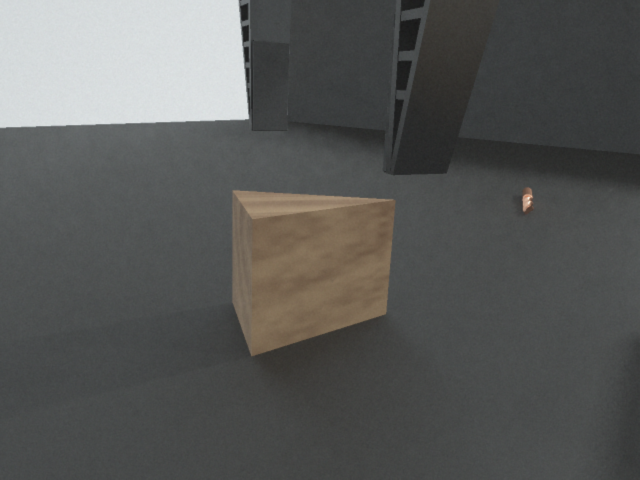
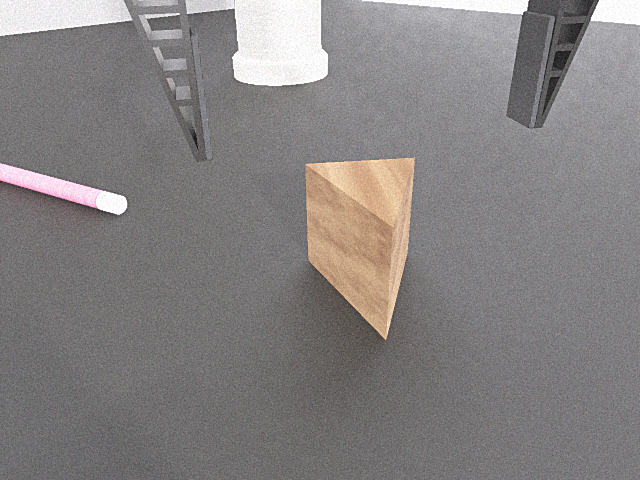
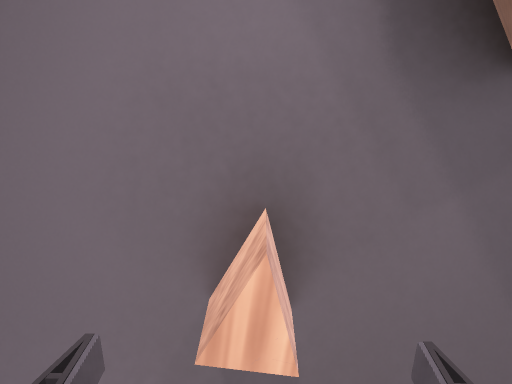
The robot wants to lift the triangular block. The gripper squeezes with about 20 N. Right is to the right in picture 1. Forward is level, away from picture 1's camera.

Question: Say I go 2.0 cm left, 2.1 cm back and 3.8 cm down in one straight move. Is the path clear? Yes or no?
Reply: Yes
